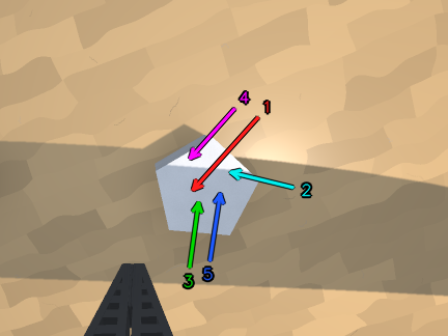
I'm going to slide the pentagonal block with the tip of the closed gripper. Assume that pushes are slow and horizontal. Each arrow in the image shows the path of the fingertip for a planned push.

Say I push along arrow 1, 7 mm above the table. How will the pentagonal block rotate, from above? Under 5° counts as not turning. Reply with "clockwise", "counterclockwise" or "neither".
neither
